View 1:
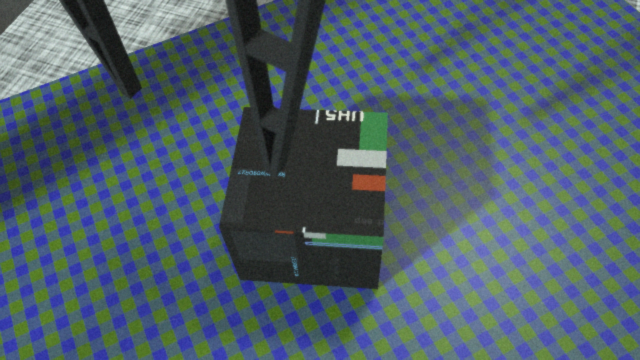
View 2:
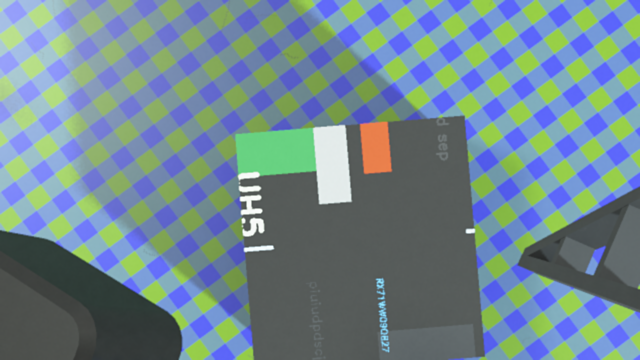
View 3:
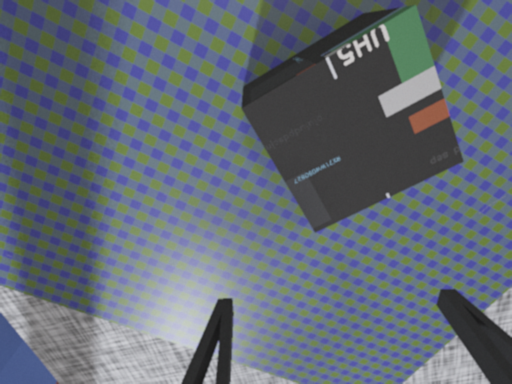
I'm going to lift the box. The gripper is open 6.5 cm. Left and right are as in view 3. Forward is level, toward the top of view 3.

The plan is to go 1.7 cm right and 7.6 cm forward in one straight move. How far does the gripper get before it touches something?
All the way
